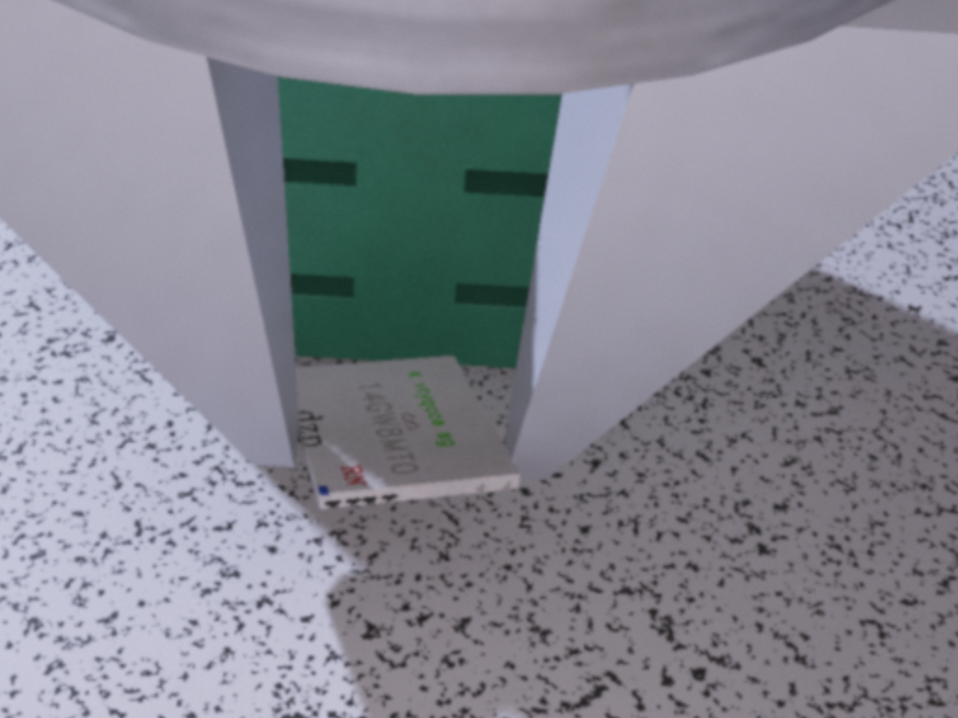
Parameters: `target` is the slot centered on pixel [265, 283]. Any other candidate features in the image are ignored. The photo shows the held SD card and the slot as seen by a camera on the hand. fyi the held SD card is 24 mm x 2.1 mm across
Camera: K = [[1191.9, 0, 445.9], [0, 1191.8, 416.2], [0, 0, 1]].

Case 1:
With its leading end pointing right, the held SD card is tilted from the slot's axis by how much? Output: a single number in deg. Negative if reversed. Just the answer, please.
-12

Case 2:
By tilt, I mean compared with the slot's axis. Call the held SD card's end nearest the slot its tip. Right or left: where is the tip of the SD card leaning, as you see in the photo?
left

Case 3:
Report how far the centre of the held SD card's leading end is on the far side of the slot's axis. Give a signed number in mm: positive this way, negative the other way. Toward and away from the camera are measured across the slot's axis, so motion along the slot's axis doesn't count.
2.0
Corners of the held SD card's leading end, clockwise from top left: [283, 368], [453, 355], [452, 368], [283, 381]
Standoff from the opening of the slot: 13.4 mm
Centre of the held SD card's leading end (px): [369, 368]
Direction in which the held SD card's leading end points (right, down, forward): [-0.25, -0.49, 0.84]

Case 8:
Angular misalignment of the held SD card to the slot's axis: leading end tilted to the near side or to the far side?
Far side

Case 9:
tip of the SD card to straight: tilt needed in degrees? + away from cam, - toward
-13°
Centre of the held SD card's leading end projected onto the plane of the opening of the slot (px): [374, 312]
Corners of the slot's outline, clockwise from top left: [176, 268], [353, 278], [353, 298], [178, 288]
